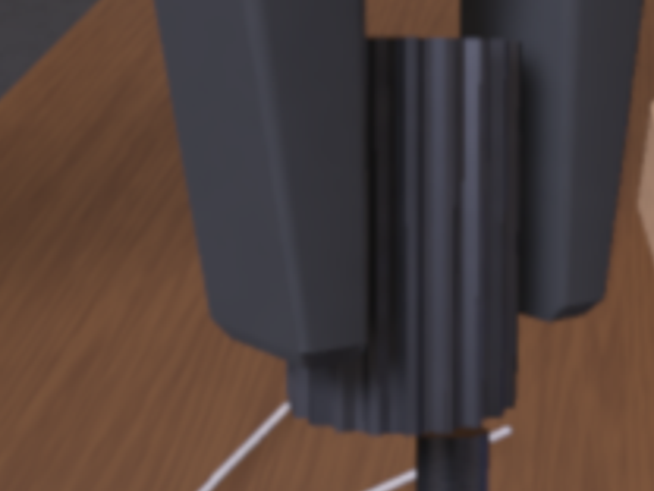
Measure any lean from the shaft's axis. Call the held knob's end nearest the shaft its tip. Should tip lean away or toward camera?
toward
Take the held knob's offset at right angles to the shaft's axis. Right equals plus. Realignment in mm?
3 mm
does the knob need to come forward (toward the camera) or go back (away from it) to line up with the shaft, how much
back, 2 mm
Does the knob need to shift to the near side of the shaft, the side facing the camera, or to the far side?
far
